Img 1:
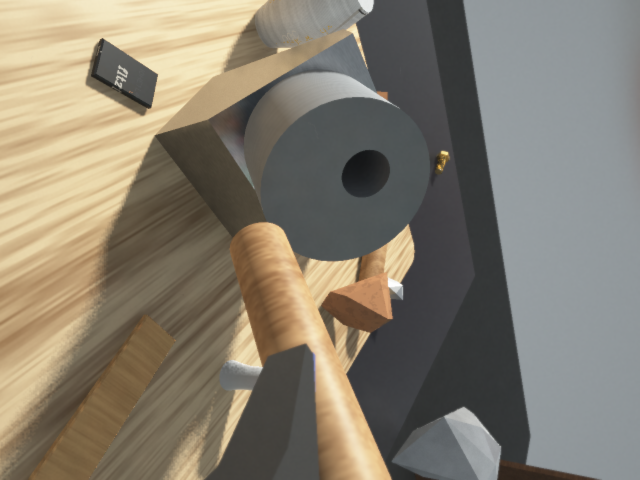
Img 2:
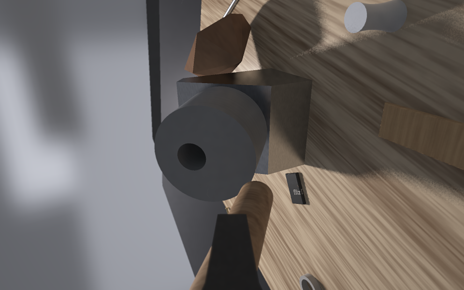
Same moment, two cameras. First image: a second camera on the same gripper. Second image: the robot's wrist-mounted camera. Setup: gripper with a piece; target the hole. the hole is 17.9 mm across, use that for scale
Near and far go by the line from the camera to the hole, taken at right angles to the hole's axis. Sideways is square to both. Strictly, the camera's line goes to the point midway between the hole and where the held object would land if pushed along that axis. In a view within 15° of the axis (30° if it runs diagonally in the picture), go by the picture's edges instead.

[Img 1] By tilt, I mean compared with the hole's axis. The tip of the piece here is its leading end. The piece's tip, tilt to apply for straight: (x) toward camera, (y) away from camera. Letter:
y
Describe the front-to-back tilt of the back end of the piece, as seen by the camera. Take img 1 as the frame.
Leaning away from the camera
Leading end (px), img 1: (258, 245)
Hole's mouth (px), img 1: (366, 174)
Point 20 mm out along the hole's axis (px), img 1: (388, 199)
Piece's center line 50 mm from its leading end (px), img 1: (308, 386)
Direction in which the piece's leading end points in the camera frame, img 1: [-0.32, -0.63, 0.71]
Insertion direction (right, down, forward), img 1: [-0.27, -0.51, 0.82]
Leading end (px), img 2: (256, 196)
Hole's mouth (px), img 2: (191, 157)
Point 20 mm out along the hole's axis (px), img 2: (177, 174)
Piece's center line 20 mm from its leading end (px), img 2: (249, 215)
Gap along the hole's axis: 19.0 mm
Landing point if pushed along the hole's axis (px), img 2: (261, 178)
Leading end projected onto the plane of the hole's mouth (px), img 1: (249, 216)
